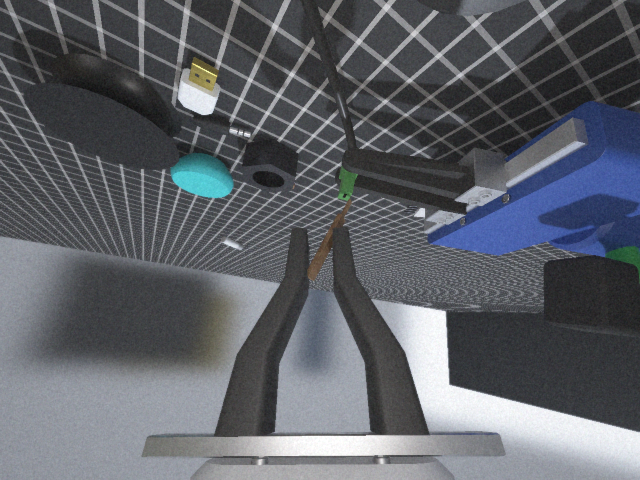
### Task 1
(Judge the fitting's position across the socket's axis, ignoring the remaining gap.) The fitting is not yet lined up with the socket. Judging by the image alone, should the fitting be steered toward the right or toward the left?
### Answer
Toward the left

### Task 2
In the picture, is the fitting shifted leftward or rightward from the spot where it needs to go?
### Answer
It's shifted rightward.

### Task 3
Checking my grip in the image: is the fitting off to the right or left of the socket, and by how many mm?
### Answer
Right, 3.5 mm

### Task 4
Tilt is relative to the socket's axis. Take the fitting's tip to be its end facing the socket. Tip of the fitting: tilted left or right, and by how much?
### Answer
Right by 15°

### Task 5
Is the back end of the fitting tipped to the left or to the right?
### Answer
left
